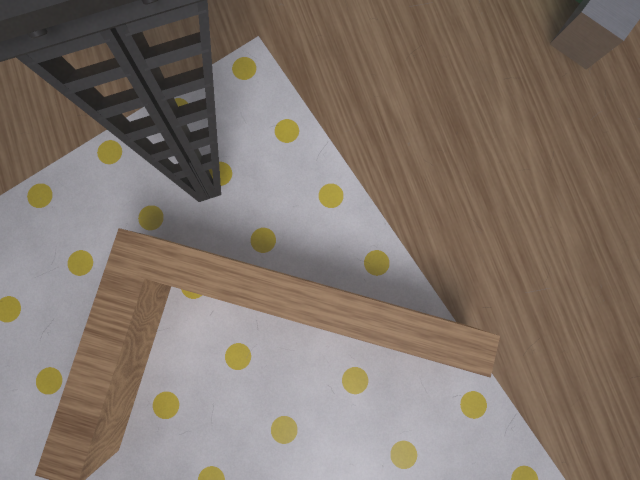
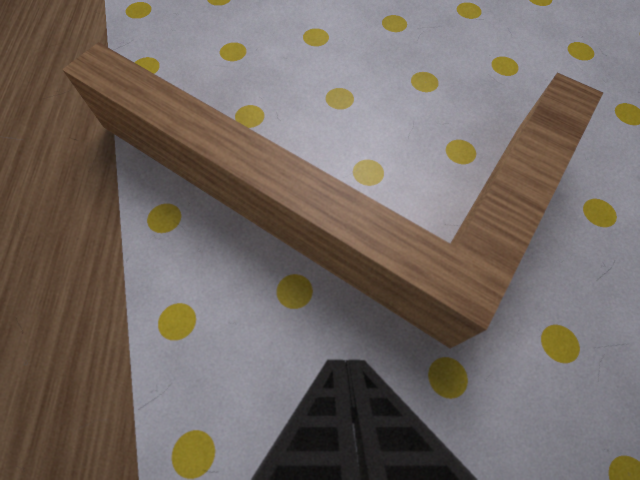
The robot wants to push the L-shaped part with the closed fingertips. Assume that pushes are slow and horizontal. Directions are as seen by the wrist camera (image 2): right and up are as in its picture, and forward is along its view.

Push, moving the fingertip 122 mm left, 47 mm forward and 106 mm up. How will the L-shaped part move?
It slides along with almost no turn.

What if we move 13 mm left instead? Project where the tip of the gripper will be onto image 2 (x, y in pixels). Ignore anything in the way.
(302, 366)

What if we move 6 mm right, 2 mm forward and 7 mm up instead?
(365, 341)

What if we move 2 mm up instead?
(345, 360)
